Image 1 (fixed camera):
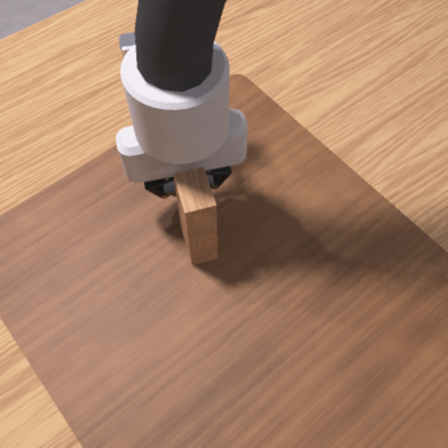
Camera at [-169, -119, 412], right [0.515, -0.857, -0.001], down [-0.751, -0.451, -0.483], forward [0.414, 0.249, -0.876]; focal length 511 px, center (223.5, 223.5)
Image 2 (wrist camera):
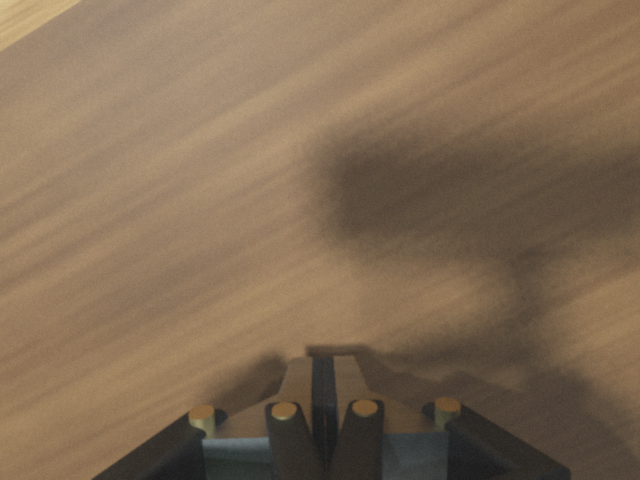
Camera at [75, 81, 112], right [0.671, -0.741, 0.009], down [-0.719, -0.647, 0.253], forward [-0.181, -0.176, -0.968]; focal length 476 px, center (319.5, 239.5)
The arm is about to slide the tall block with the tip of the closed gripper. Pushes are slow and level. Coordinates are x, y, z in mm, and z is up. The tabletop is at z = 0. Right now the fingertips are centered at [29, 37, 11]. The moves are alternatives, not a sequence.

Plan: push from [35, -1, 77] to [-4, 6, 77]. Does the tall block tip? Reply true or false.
true

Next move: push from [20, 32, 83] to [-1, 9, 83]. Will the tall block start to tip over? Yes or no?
Yes
